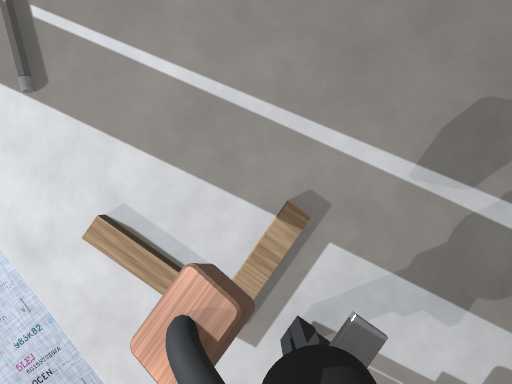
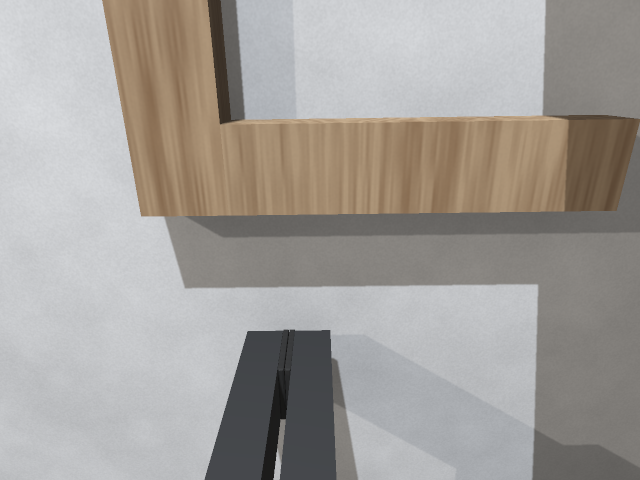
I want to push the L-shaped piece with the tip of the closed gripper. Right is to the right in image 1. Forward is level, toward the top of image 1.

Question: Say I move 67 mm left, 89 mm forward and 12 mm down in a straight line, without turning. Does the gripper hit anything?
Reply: Yes
